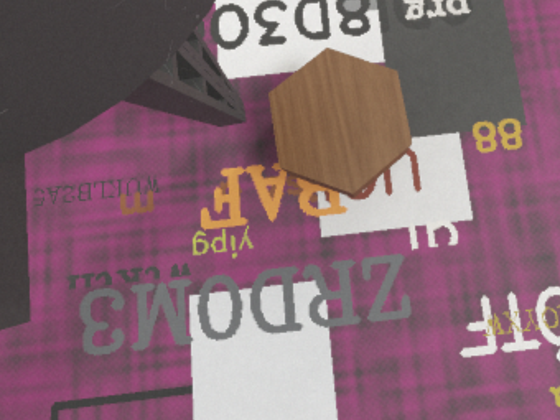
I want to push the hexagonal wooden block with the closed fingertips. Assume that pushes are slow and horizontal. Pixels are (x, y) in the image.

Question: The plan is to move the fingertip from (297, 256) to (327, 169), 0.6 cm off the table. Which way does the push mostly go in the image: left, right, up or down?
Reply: up

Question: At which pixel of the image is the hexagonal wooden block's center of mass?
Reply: (341, 125)

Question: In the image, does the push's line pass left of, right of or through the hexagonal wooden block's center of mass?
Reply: Through it

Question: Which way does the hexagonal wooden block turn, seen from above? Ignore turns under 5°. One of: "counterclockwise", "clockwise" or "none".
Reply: none
